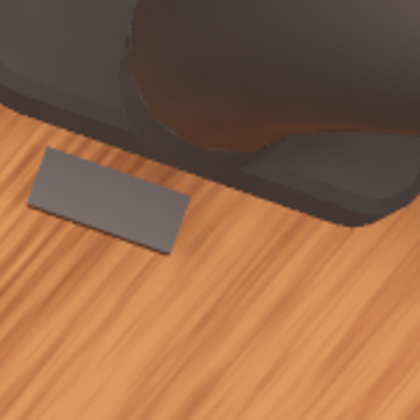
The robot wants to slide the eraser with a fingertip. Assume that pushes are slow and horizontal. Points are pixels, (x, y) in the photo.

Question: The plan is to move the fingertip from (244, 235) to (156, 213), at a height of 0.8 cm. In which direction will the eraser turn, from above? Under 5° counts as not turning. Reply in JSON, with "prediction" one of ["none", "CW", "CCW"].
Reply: {"prediction": "none"}
